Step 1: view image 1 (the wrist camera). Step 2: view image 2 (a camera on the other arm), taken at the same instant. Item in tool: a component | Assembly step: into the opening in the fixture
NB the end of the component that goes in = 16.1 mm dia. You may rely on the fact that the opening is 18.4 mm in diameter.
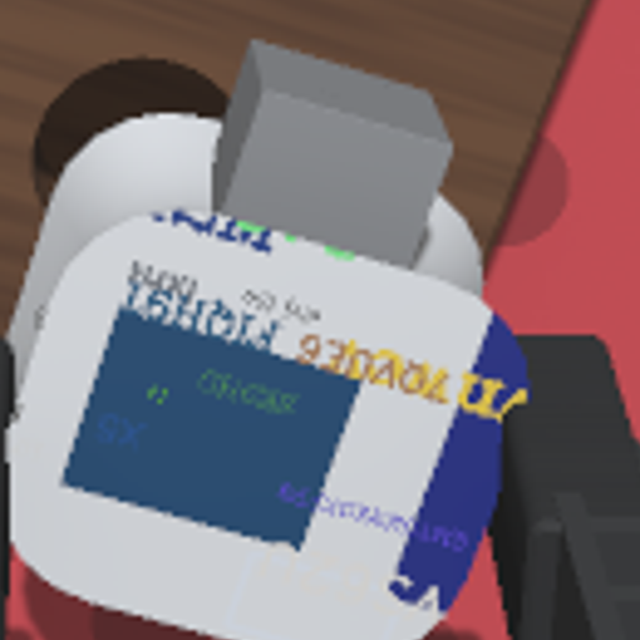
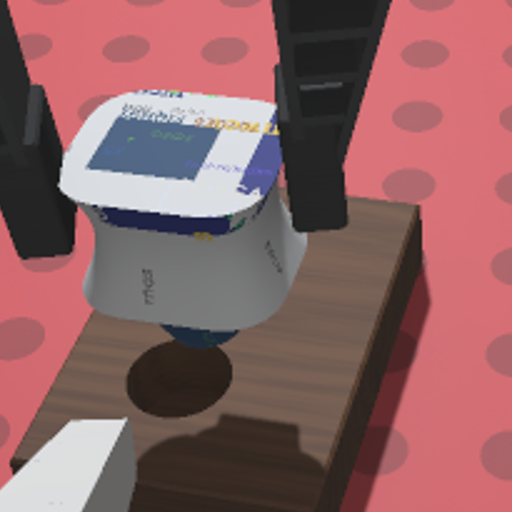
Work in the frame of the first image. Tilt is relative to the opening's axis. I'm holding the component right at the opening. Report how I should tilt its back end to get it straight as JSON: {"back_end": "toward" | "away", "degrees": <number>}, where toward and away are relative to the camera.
{"back_end": "away", "degrees": 2}
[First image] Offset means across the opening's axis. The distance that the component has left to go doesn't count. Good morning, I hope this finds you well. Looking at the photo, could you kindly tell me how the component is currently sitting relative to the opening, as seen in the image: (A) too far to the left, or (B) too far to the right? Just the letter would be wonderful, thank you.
B
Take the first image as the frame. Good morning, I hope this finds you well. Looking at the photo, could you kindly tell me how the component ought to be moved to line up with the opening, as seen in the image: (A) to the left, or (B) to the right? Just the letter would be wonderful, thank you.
A
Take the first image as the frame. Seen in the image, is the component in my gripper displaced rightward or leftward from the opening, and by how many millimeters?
Rightward, 6.5 mm
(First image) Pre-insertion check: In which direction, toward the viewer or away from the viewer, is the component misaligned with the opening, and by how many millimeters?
Away from the viewer, 3.7 mm
